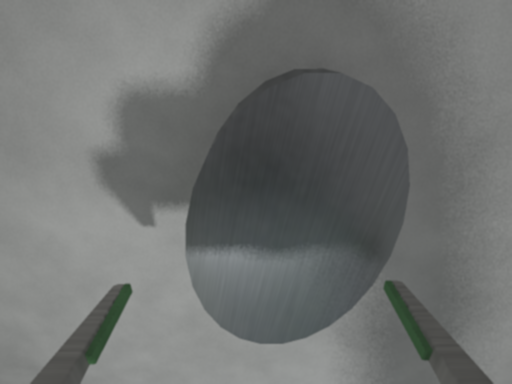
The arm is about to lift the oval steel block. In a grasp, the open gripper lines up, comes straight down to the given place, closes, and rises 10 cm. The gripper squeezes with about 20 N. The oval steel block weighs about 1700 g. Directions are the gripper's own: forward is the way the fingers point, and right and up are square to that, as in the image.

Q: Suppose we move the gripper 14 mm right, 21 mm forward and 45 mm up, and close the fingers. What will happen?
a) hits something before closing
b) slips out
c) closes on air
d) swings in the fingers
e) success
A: b

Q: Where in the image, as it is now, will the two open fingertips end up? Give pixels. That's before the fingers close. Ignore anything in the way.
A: [164, 163] and [418, 160]

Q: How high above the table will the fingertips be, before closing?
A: 13 mm
